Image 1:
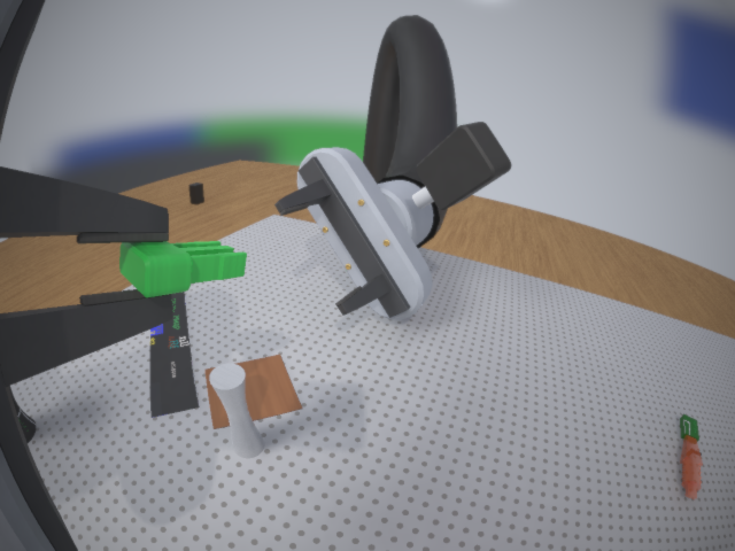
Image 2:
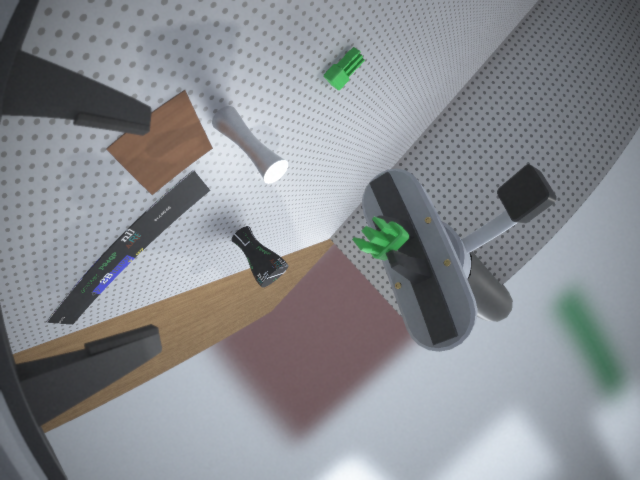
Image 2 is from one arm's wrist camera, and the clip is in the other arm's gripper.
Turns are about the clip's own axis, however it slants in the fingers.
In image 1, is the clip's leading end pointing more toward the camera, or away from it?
Away

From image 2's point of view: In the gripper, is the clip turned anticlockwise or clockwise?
Anticlockwise
